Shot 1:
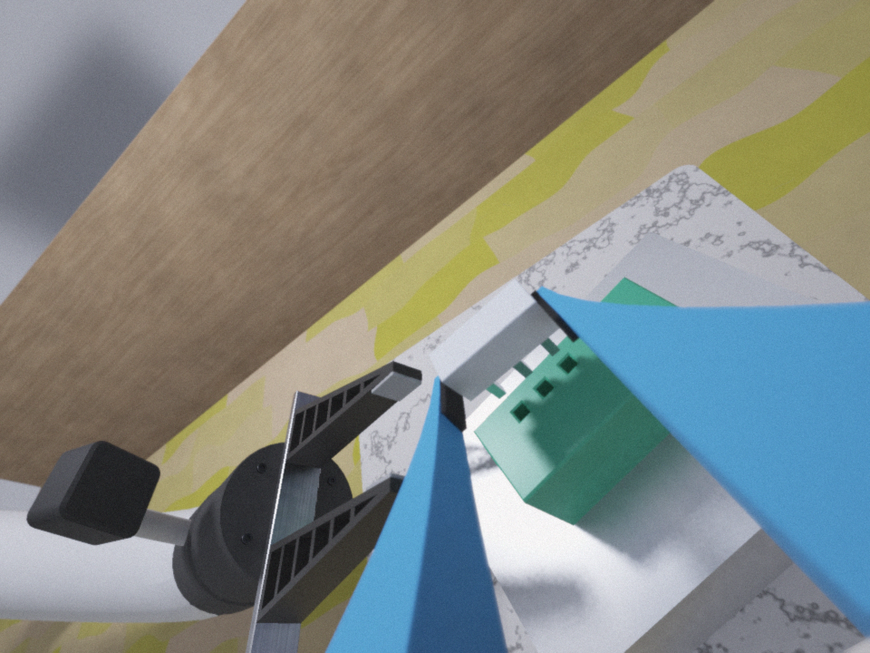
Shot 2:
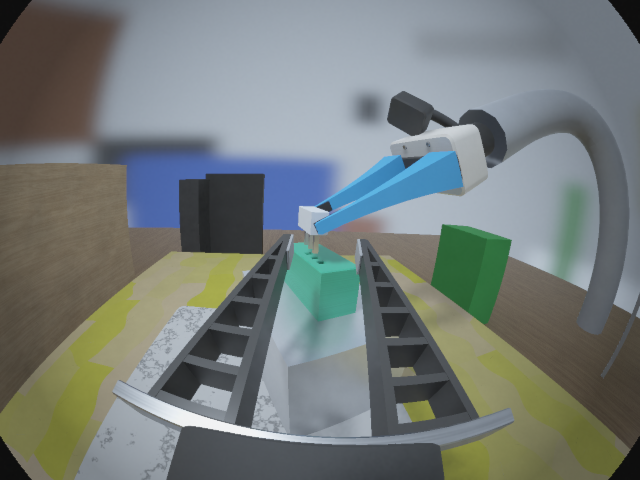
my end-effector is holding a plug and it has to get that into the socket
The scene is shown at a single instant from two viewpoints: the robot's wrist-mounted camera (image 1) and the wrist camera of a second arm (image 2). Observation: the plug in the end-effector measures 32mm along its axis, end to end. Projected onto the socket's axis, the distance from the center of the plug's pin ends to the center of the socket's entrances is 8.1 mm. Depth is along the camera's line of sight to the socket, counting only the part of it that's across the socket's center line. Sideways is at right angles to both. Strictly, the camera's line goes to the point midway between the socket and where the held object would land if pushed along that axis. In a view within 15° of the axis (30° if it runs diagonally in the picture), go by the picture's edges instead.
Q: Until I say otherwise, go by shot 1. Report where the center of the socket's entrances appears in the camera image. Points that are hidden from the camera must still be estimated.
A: (544, 387)
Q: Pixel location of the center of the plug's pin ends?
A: (527, 371)
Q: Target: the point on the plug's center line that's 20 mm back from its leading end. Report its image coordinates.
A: (498, 346)
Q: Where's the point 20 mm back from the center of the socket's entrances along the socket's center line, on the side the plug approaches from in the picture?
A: (516, 364)
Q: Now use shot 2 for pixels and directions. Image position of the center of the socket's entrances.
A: (314, 257)
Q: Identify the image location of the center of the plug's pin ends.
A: (310, 248)
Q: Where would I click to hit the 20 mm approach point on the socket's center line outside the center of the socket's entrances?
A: (316, 233)
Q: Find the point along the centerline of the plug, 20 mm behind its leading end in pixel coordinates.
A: (312, 223)
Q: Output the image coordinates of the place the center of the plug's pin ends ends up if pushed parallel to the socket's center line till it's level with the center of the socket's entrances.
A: (310, 258)
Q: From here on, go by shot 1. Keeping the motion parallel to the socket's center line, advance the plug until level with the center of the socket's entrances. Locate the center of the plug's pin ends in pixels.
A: (537, 380)
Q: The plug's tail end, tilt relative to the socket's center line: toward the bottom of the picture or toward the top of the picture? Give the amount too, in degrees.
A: 0°
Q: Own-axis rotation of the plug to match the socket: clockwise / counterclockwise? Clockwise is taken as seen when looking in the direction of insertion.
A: counterclockwise
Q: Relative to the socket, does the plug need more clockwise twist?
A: No.
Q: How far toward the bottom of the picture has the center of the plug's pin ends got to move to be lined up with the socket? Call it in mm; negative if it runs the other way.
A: 0
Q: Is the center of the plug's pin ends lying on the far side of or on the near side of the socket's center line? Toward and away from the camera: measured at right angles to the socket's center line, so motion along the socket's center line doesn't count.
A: far side
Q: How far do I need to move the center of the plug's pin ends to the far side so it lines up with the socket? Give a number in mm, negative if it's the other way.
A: -4
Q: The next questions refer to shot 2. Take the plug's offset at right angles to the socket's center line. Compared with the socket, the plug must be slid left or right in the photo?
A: Right
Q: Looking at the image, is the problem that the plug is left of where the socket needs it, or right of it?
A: It's left of it.
